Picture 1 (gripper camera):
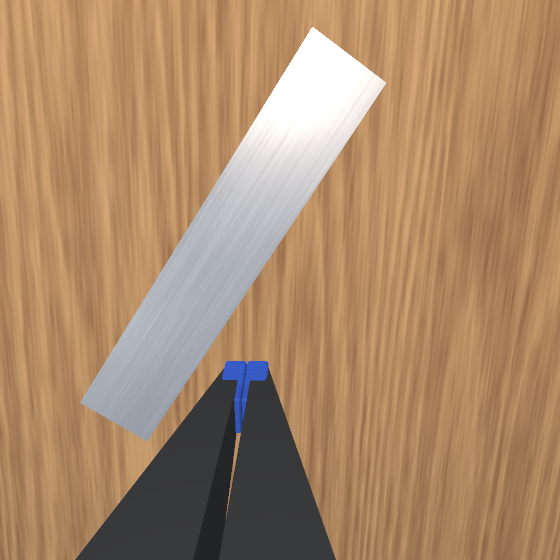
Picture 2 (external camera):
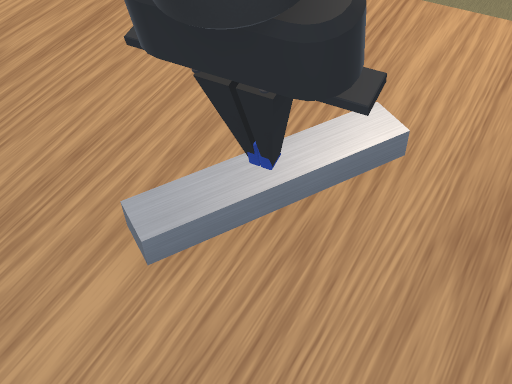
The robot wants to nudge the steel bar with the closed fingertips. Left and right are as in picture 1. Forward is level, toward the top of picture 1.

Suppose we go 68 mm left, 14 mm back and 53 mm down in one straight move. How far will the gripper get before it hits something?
About 68 mm
